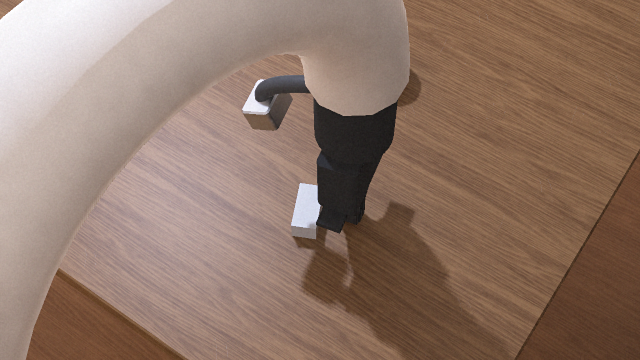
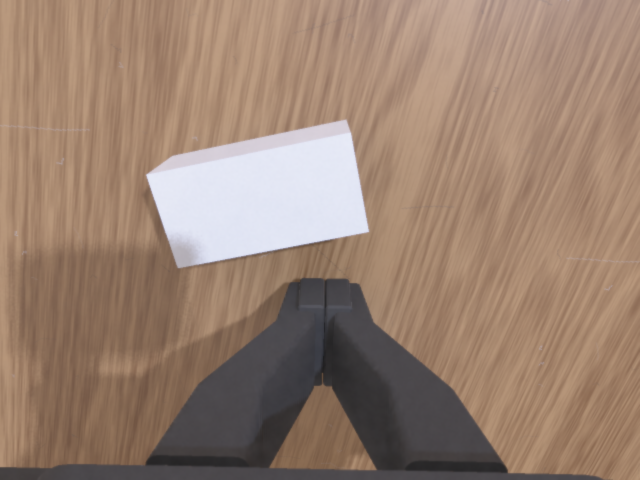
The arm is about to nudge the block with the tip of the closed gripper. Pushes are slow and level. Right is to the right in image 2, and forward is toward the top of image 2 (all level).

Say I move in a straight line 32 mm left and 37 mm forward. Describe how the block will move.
It slides, and turns clockwise by about 30° (seen from above).

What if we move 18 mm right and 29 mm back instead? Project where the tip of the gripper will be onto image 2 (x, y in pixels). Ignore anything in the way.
[384, 399]
